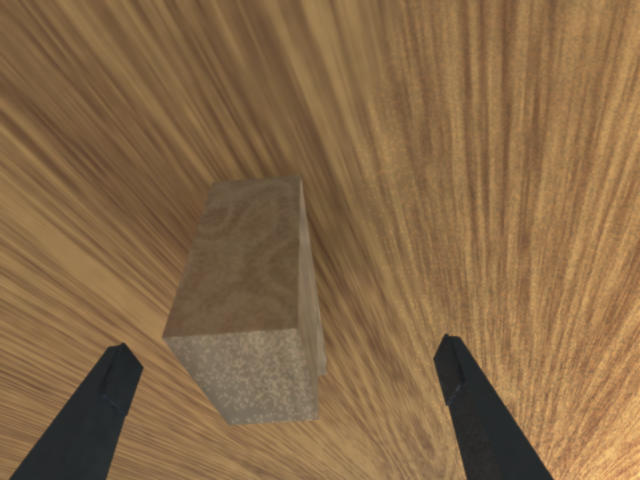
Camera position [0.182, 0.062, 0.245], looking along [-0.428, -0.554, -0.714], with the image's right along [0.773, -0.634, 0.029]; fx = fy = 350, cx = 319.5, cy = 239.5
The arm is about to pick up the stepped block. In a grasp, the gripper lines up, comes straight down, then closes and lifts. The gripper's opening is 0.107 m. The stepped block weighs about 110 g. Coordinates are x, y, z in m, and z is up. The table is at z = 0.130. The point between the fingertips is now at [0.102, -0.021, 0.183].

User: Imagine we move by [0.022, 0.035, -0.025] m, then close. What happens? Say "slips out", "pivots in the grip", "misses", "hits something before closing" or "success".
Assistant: success

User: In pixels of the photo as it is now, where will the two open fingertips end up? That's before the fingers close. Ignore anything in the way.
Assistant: [99, 221] and [430, 213]

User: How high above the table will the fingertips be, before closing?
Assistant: 0.028 m

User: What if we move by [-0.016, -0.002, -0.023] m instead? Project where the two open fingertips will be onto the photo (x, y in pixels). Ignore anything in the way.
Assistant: [137, 317] and [390, 311]

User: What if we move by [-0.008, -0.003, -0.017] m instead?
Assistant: [146, 323] and [412, 316]
